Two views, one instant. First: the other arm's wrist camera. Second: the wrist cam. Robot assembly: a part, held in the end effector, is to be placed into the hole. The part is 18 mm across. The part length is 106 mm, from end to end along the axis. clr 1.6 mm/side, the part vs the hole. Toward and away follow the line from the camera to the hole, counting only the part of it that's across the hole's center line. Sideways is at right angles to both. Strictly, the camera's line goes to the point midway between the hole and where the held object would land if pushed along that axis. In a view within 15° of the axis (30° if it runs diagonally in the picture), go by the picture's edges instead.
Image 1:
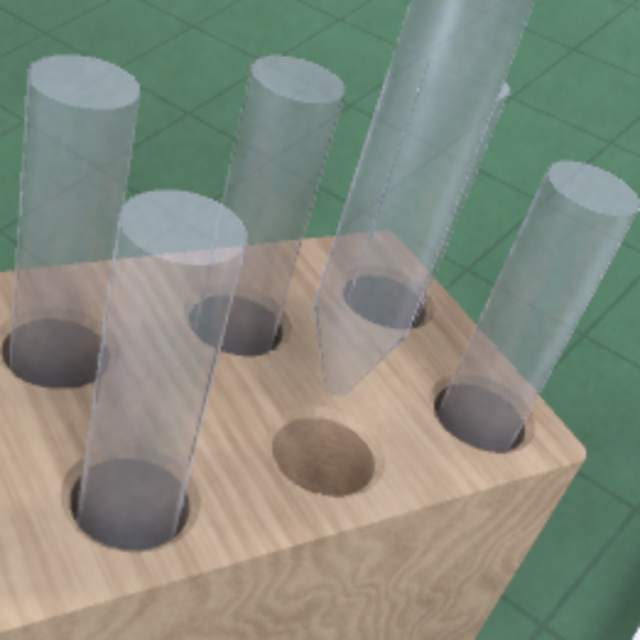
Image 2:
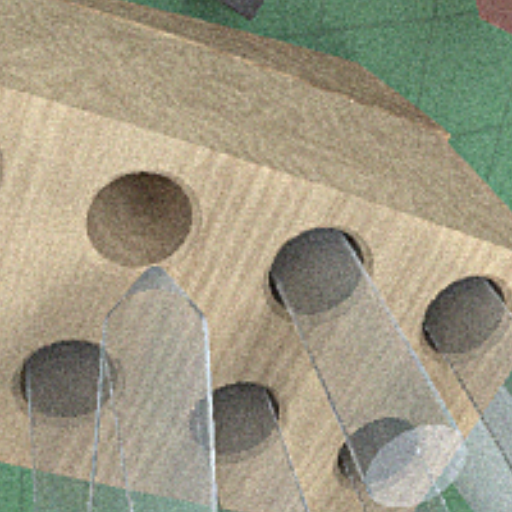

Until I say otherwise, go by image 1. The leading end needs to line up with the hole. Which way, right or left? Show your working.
Leading end at x=335, y=389, hole at x=326, y=449
Gap along the axis ≈ 15.2 mm
Pushed straight in, it lands at x=316, y=444
Its miss has a component of 11.0 px left
Scale that way ≈ 5.03 px/mm
Offset = 11.0 / 5.03 = 2.2 mm
Final answer: Right
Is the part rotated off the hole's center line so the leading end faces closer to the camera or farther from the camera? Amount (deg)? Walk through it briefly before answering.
If it were straight, the part would be seen about 50° from end-on
It's seen about 59° from end-on
Its tail end leans 59 - 50 = 9° farther from the camera, so its leading end points closer to the camera
Final answer: 9 degrees closer
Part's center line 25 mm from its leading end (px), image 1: x=376, y=274
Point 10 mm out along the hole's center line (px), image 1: x=339, y=414
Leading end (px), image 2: x=155, y=275
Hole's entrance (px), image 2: x=140, y=224
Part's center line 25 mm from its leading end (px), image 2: x=155, y=367
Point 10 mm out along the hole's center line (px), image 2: x=148, y=251
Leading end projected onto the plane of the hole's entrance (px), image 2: x=142, y=234
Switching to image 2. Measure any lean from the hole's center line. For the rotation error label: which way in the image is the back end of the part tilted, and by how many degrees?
Left, 9°
